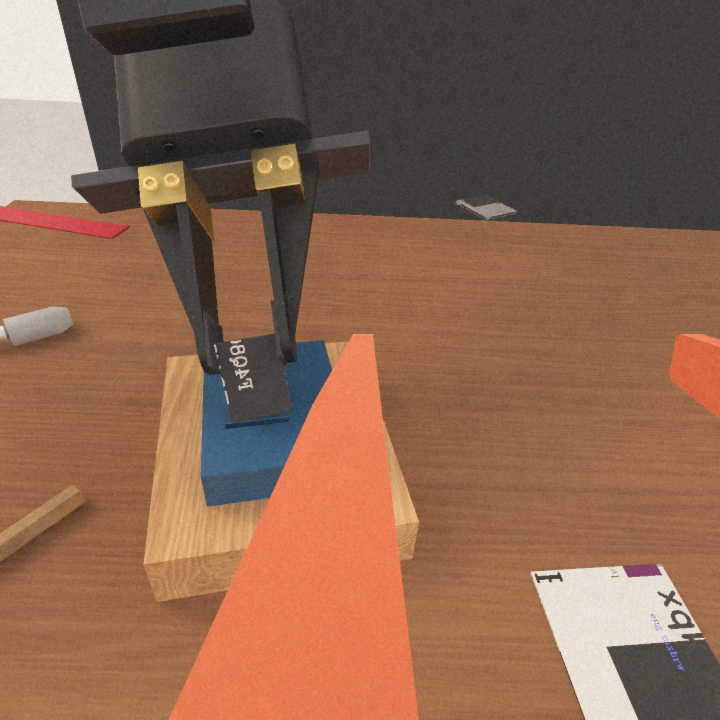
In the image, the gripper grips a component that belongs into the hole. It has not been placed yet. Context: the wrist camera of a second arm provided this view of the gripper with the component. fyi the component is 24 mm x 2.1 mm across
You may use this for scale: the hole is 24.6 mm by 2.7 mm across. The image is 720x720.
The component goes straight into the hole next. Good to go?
No. Tilt the component's top 6 degrees right and 23 degrees to the near side, pivoting on its leading end. Roll it 3 degrees counterclockwise, as seen from its top. Move the component 2.1 mm left. Then slide it straight in.

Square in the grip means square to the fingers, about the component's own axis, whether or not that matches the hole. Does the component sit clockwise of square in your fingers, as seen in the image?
No

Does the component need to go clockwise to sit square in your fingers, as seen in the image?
Yes
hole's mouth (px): (257, 422)
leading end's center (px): (262, 416)
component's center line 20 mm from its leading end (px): (252, 368)
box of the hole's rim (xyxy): [226, 416, 289, 428]
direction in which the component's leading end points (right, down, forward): [0.15, 0.95, 0.27]
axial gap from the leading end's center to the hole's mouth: 2.6 mm
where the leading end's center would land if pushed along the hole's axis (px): (262, 421)
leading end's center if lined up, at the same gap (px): (257, 417)
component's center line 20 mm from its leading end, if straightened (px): (258, 377)
